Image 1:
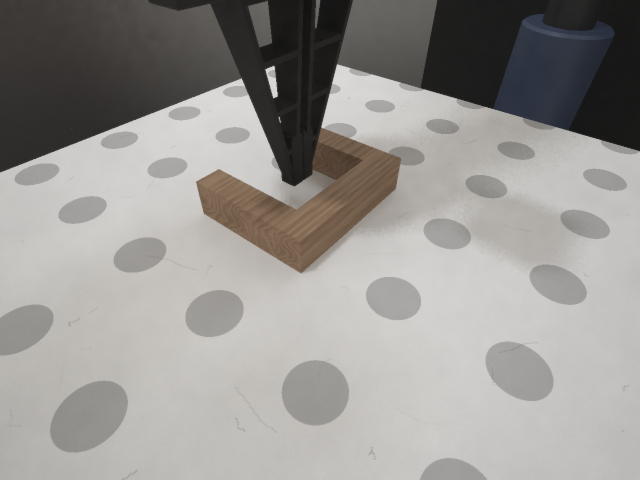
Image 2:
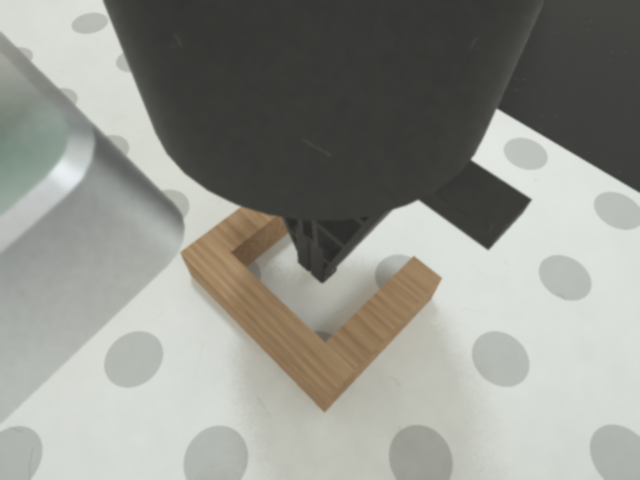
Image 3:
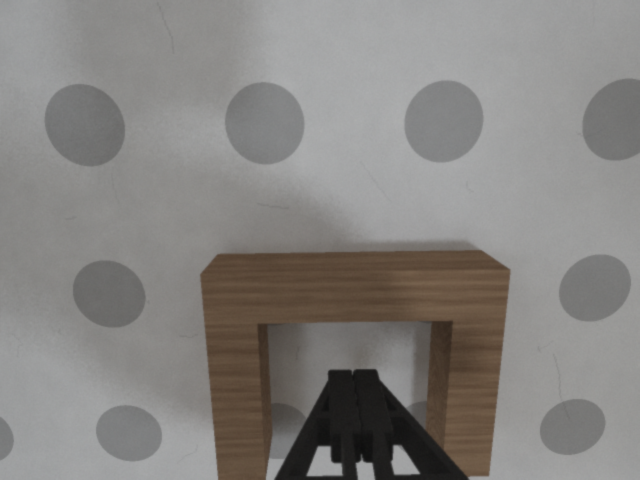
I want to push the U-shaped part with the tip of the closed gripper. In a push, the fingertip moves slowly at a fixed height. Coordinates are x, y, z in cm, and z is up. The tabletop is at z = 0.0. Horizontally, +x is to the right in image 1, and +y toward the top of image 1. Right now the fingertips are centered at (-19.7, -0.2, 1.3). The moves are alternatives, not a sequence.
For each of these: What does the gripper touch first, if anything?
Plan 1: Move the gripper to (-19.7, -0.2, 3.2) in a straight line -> Nothing
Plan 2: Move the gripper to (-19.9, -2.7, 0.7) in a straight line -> The U-shaped part
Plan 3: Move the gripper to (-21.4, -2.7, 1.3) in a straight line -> The U-shaped part
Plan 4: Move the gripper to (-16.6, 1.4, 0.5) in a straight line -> The U-shaped part
